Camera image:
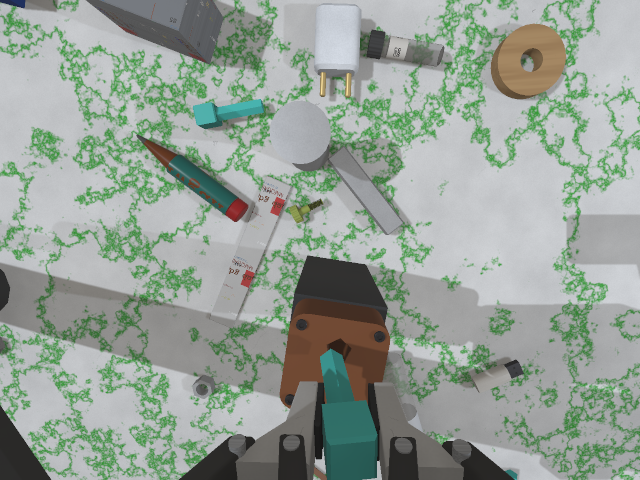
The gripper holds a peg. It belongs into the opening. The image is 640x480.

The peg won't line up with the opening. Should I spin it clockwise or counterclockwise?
Spin it 10° clockwise.
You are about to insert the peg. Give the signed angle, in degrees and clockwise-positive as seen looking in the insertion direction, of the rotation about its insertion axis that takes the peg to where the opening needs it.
+10°
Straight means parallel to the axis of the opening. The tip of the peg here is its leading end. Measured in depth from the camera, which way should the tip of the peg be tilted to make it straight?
Away from the camera
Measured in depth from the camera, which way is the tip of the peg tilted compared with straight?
Toward the camera
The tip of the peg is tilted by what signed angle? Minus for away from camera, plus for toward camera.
+3°
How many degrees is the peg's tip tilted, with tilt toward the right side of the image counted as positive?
-6°
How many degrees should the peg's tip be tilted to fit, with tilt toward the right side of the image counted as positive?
6°
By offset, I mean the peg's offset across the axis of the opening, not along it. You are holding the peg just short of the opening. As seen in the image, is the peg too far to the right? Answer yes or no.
No
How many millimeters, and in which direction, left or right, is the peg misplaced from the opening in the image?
3 mm, left
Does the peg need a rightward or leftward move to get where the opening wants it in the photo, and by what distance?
Rightward, 3 mm
